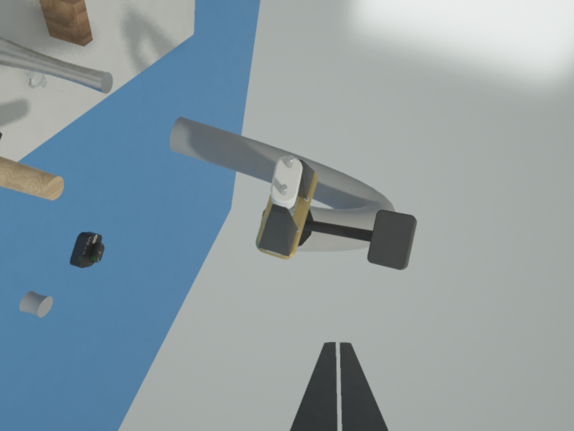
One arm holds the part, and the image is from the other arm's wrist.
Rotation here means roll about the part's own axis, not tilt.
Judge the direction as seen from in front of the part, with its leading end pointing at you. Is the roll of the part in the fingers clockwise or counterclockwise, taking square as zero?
Counterclockwise
